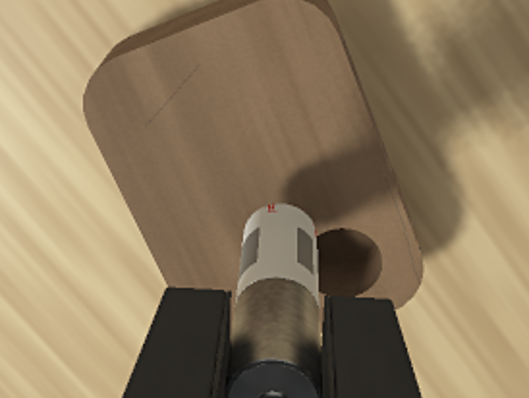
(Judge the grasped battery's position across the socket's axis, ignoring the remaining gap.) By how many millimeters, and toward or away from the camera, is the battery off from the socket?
12.8 mm toward the camera.
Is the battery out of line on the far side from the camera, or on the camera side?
On the camera side, 12.8 mm.
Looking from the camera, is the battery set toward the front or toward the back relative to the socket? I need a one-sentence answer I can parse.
It is set toward the front.
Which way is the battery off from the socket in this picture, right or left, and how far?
Left, 12.5 mm
